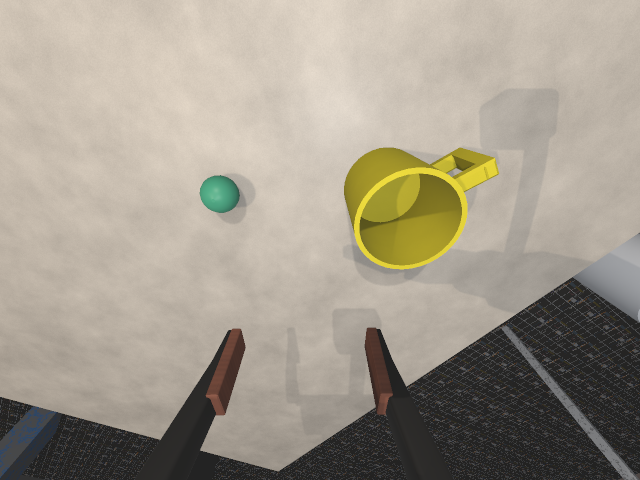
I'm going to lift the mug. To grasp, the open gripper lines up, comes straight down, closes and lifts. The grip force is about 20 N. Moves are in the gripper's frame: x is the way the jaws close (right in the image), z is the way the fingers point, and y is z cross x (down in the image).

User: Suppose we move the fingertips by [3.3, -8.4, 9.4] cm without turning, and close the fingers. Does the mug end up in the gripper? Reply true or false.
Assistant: false

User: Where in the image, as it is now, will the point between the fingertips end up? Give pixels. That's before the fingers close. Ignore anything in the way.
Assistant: [351, 153]

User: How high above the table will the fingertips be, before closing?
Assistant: 3.3 cm
